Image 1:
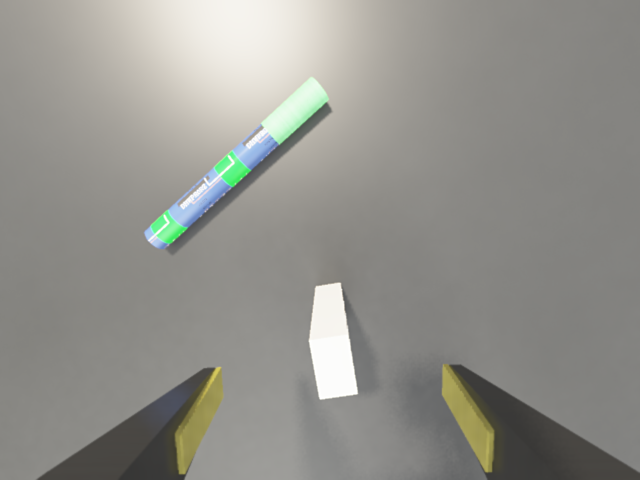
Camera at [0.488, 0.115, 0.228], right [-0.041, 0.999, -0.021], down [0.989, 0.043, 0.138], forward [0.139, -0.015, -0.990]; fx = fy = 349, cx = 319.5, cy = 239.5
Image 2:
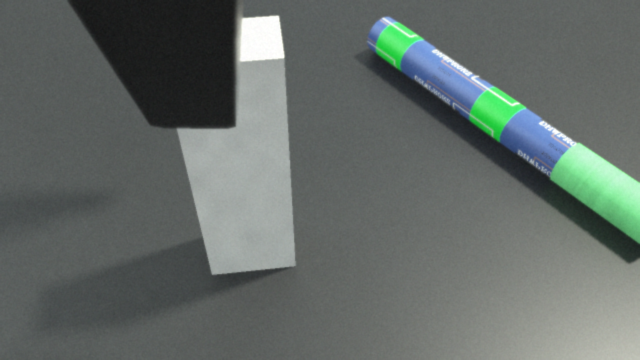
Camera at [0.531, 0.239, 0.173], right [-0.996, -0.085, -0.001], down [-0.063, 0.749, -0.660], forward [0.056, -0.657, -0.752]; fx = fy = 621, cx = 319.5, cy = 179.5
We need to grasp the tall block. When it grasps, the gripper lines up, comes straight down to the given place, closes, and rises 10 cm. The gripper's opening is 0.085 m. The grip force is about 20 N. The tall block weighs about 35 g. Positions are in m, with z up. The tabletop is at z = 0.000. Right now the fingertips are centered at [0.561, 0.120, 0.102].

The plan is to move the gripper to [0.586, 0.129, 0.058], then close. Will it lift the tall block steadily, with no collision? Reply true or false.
false

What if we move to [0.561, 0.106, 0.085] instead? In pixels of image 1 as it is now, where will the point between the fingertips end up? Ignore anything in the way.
[300, 358]

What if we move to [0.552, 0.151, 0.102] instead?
[413, 363]

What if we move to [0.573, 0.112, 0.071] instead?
[312, 368]

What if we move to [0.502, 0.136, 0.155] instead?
[424, 260]
